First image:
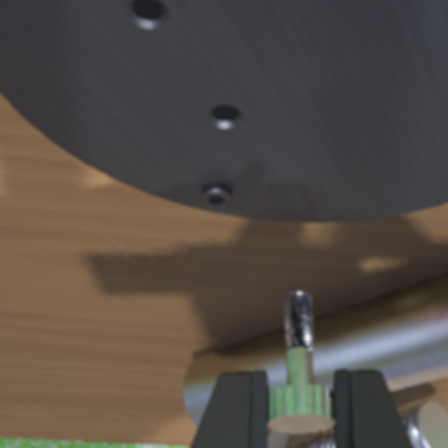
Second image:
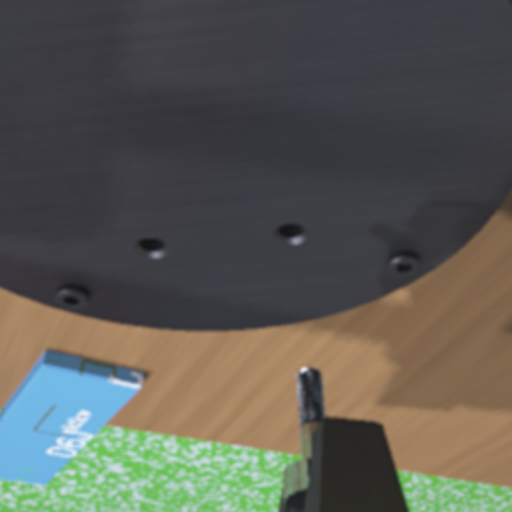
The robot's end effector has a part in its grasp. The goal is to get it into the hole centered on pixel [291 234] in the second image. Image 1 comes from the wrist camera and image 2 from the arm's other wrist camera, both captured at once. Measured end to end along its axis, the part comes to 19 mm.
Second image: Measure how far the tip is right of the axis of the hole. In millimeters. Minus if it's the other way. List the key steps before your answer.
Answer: Tip at (309, 373), hole at (291, 234)
Gap along the axis ≈ 36.2 mm
Pushed straight in, it lands at (303, 190)
Its miss has a component of 13.1 px right
Scale that way ≈ 5.43 px/mm
Offset = 13.1 / 5.43 = 2.4 mm
Final answer: 2.4
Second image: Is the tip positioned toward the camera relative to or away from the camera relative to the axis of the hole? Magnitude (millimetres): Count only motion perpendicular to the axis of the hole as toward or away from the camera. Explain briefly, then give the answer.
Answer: The second image: tip at (309, 373), hole at (291, 234)
The first image: tip at (298, 296), hole at (225, 116)
Let g be the gap along the axis, d the offset away from the second image's camera, and s the offset to the right in the second image
s ≈ 2.4 mm
In the second image it looks 20.9 mm out along the axis: 0.79 g + 0.61 d - 0.01 s = 20.9
In the first image it looks 12.7 mm across the axis (right is positive): -0.93 d + 0.37 s = 12.7
Solving: g = 36.3 mm, d = -12.7 mm
Final answer: 12.7 mm toward
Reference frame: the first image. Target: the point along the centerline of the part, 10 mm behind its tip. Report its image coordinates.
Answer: (299, 361)
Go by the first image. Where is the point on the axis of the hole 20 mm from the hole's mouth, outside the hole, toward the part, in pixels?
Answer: (219, 210)
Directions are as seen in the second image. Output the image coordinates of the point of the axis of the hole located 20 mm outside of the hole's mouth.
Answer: (292, 324)
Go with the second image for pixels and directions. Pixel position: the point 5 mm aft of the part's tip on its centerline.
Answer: (311, 403)
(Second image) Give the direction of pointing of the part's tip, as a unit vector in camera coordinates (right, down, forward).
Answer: [-0.10, -0.77, 0.62]
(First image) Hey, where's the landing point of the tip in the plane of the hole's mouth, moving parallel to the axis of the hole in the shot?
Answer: (297, 113)
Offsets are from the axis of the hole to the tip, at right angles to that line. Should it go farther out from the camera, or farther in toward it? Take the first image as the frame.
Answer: Farther out from the camera, 1.7 mm.
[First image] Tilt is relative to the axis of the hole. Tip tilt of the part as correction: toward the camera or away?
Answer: As correction, the tip should be tilted 2° away from the camera.
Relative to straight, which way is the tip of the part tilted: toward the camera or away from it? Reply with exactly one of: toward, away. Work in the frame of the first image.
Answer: toward
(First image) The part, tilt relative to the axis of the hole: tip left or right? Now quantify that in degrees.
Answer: 1° left
